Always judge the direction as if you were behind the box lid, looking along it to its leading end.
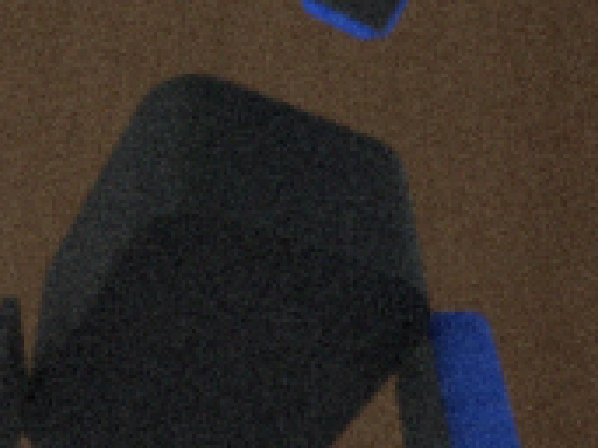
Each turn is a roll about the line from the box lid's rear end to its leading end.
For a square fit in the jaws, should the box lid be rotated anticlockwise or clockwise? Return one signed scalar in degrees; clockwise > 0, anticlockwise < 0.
-25
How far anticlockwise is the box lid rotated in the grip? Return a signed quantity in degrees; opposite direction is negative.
-25
